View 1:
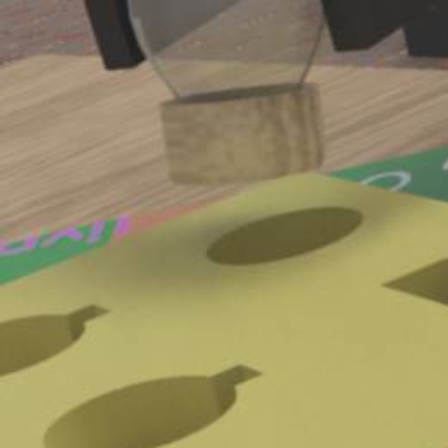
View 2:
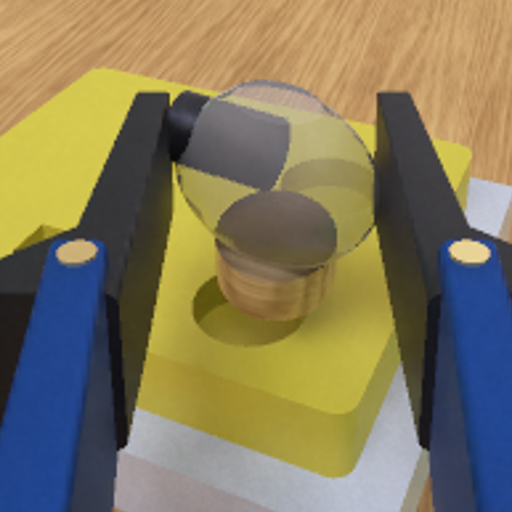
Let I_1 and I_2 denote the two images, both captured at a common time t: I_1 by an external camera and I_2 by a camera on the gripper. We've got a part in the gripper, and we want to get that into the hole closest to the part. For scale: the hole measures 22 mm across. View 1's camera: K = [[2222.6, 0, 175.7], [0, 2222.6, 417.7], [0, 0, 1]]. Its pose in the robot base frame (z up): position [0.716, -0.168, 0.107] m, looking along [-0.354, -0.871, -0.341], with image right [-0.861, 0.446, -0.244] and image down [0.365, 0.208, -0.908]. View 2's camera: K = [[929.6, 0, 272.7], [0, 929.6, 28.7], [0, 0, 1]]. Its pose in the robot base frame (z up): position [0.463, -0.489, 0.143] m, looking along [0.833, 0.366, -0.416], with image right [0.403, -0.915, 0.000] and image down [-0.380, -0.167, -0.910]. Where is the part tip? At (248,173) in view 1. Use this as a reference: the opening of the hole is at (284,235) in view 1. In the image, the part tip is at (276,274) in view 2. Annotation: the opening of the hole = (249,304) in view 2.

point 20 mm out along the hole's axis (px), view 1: (250,94)
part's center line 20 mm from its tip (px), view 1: (230,26)
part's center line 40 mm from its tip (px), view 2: (276,107)
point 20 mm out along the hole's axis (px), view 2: (248,217)
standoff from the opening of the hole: 8.4 mm
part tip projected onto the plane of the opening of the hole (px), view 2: (276,310)
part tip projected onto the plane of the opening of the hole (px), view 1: (262,231)
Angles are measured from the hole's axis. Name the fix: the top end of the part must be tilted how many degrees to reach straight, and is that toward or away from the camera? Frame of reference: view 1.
8 degrees toward the camera
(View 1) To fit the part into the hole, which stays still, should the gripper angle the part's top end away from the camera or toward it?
Angle the top end 8 degrees toward the camera.
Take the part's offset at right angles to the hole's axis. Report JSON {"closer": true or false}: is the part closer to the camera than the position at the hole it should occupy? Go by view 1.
{"closer": false}
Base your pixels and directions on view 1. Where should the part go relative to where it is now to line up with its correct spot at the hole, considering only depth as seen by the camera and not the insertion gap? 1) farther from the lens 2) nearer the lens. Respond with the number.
2
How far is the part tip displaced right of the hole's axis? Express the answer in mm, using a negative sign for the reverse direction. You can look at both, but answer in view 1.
-2.8
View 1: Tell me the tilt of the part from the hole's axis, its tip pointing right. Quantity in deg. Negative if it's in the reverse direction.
-7
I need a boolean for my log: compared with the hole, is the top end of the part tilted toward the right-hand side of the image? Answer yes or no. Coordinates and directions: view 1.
yes
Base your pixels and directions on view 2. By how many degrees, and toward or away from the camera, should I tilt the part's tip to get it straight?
11 degrees, toward the camera.
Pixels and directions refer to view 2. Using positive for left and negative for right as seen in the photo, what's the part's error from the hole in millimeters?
-4.9 mm
